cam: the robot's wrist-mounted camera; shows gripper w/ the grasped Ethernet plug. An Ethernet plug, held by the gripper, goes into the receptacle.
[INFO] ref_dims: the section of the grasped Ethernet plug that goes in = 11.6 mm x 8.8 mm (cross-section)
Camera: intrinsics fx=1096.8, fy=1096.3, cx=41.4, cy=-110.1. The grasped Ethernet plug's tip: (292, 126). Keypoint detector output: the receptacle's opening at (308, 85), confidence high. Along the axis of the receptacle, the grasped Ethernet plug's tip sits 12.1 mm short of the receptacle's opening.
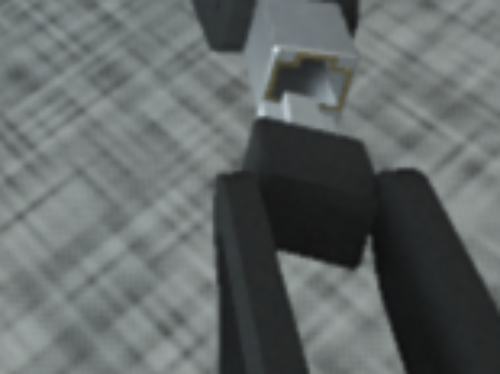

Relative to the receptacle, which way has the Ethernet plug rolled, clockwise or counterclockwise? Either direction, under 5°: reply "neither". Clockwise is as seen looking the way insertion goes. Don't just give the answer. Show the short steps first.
Across its tip, its midline runs from (256, 117) to (327, 135)
Matched to the receptacle, that would run from (256, 119) to (327, 133)
So it's rolled about 2° clockwise
Final answer: neither
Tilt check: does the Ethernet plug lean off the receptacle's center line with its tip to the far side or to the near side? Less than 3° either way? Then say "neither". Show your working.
If it were straight, the Ethernet plug would be seen about 41° from end-on
It's seen about 21° from end-on
Its back end leans 41 - 21 = 20° to the near side, so its tip points to the far side
Final answer: far side
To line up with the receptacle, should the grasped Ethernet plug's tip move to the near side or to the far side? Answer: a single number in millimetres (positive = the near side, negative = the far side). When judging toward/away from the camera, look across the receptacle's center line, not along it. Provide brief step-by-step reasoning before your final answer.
Tip at (292, 126), receptacle at (308, 85)
Gap along the axis ≈ 12.1 mm
Pushed straight in, it lands at (278, 80)
Its miss has a component of 12.1 px to the near side
Scale that way ≈ 4.64 px/mm
Offset = 12.1 / 4.64 = 2.6 mm
Final answer: -2.6
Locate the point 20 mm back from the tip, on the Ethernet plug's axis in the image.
(304, 177)
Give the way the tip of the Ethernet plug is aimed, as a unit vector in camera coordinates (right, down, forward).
[0.14, -0.16, 0.98]
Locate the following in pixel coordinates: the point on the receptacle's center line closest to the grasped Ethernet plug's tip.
(323, 131)
